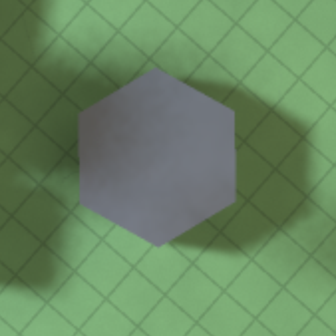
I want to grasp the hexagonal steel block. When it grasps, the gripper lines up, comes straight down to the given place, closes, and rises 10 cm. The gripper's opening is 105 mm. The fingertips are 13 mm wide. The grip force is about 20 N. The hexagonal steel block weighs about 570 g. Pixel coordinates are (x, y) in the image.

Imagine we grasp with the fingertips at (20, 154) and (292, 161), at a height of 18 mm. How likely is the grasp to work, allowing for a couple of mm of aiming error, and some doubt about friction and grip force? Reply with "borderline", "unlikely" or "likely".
likely
